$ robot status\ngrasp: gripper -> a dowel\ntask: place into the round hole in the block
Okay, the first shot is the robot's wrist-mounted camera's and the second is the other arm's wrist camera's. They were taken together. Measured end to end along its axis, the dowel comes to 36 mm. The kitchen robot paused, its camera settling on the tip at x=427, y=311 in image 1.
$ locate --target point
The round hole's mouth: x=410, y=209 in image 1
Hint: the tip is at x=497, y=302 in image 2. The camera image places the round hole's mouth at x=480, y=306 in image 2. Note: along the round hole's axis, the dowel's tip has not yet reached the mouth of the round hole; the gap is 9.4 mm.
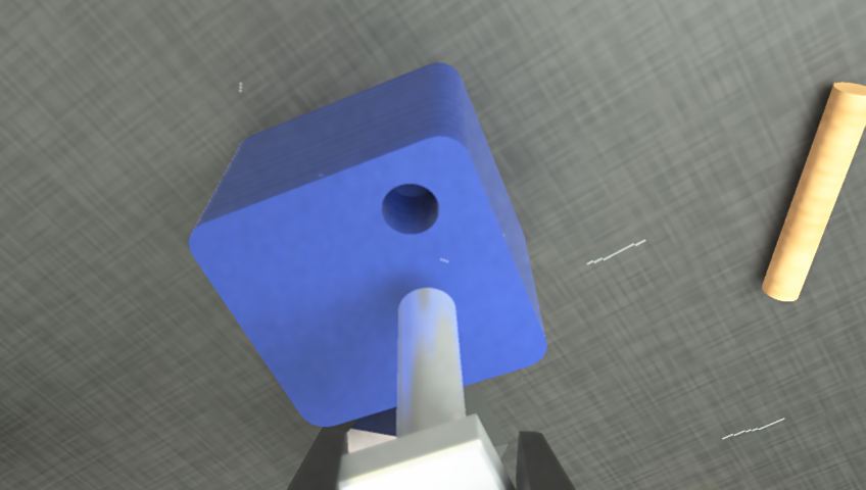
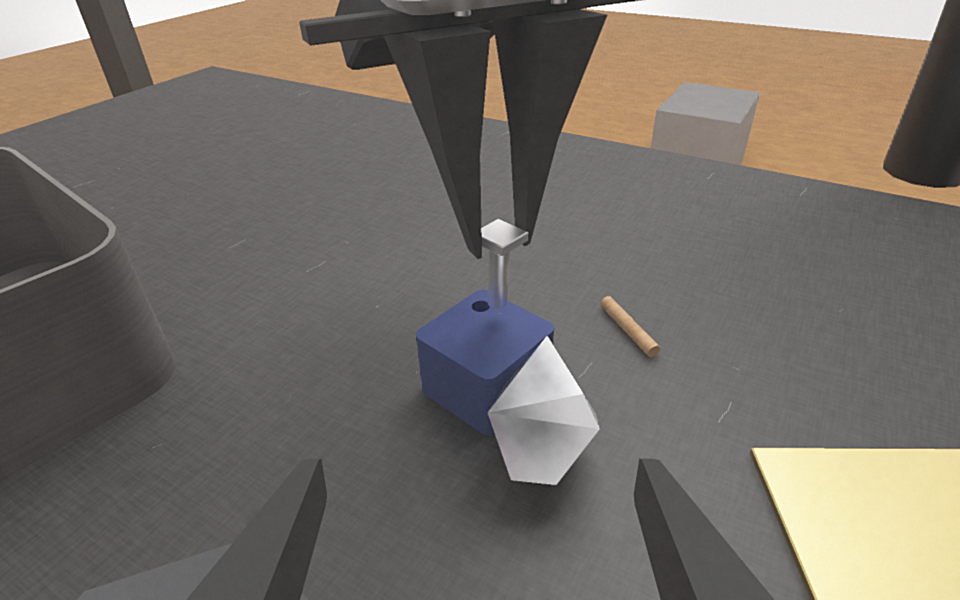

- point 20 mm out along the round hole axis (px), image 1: x=406, y=282
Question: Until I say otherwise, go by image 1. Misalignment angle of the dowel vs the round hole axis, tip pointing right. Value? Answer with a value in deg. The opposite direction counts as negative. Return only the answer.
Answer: -2
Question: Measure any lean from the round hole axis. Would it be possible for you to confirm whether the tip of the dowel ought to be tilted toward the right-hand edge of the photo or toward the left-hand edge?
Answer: It ought to be tilted toward the right-hand edge.
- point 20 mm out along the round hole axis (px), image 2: x=479, y=270
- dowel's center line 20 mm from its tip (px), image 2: x=498, y=265
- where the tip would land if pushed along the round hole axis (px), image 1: x=427, y=276
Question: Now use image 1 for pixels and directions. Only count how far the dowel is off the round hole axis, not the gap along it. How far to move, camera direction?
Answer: 12 mm toward the camera.
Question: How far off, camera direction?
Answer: 12 mm too far from the camera.
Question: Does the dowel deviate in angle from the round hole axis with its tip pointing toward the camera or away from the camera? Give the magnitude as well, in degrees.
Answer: 1° toward
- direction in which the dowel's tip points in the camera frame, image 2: [-0.01, 0.79, 0.61]
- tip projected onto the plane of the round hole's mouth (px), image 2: x=497, y=319
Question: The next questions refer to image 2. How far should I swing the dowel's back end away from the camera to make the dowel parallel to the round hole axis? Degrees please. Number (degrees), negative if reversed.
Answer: 0
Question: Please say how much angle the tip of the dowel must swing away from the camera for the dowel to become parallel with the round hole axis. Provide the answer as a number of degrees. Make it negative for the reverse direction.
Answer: 0
